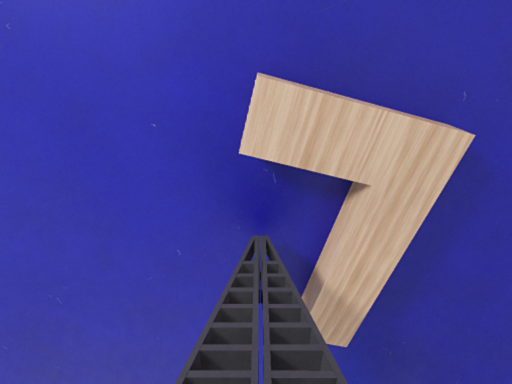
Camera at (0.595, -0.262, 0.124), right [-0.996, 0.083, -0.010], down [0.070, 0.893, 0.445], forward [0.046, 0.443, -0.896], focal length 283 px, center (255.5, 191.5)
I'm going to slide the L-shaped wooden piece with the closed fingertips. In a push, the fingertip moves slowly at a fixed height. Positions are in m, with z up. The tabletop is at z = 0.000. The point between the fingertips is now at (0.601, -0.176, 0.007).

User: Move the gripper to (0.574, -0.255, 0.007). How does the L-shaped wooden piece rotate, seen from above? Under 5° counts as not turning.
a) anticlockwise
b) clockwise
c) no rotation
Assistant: b

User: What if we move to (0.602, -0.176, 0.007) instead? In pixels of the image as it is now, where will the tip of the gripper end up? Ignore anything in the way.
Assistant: (259, 241)

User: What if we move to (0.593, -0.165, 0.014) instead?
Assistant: (278, 266)

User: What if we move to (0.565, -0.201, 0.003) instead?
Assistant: (332, 189)
